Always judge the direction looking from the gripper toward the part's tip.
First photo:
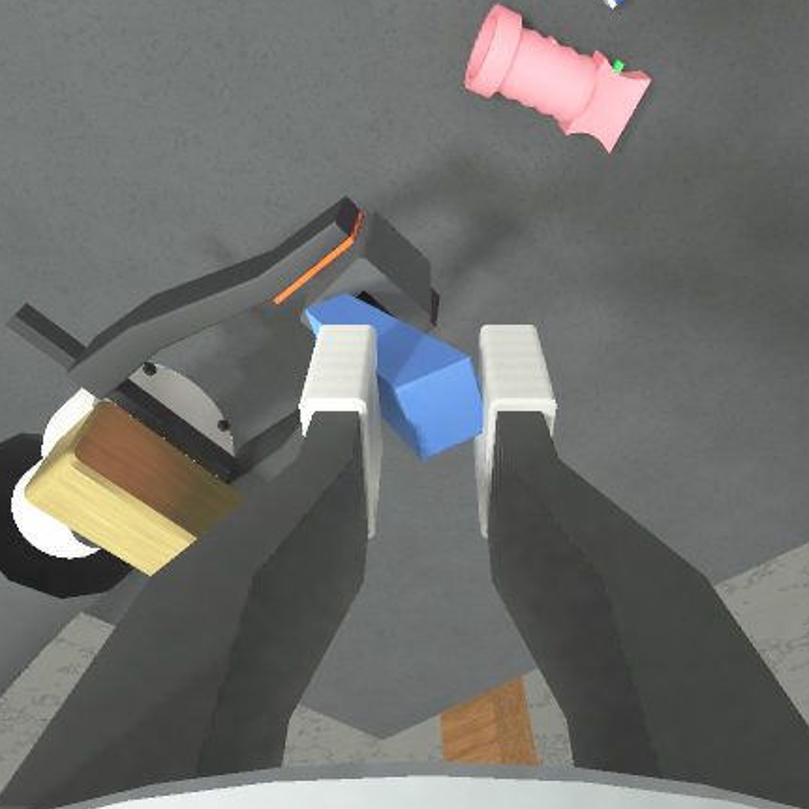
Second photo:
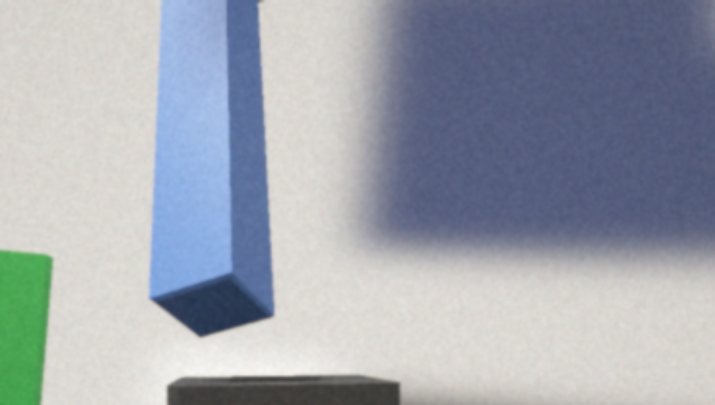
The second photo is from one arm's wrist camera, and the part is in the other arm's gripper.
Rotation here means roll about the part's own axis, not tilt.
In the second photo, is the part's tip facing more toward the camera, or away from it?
toward
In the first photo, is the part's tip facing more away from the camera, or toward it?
away
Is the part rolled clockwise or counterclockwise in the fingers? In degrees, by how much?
counterclockwise, 19°
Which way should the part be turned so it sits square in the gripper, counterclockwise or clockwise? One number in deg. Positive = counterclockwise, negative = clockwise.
-19
